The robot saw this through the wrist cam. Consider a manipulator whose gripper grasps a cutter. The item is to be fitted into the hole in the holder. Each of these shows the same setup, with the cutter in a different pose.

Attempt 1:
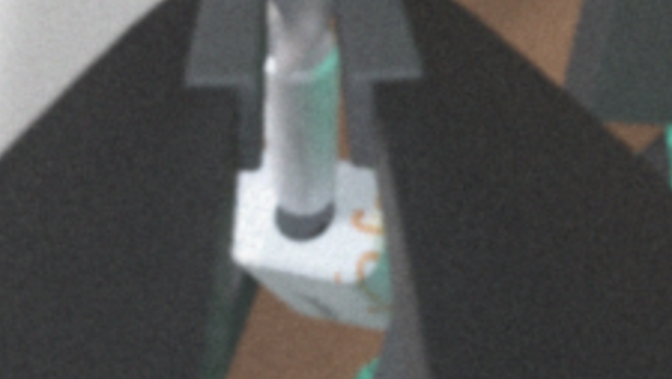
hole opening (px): (304, 213)
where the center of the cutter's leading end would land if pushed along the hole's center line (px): (314, 200)

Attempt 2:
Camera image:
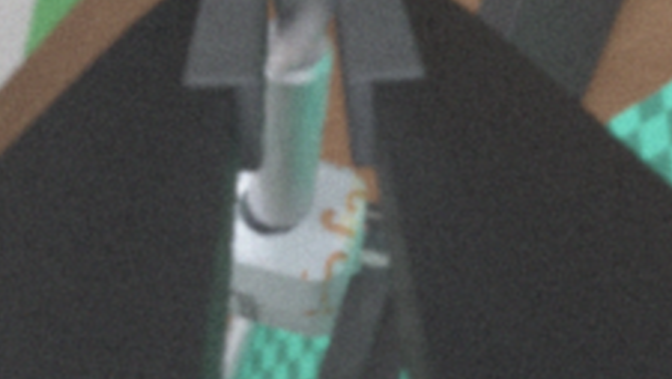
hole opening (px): (271, 207)
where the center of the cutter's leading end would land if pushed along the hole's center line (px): (281, 205)

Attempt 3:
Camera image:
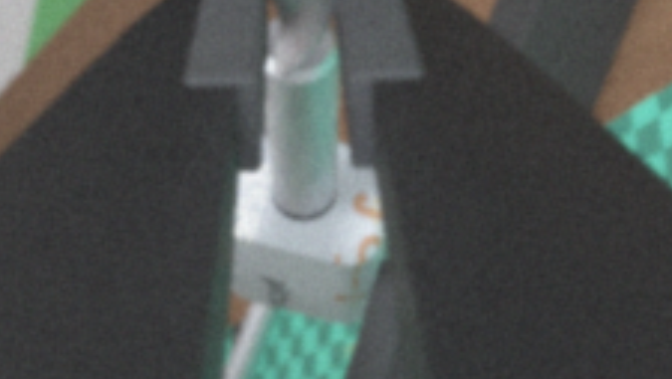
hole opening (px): (303, 191)
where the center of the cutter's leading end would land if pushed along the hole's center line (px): (303, 191)

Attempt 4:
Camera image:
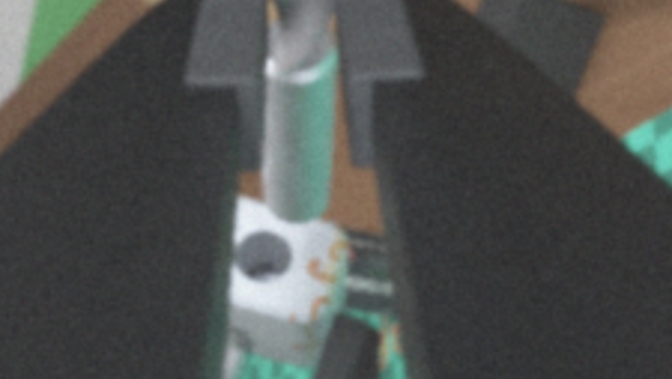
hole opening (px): (263, 256)
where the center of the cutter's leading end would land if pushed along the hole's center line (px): (299, 257)
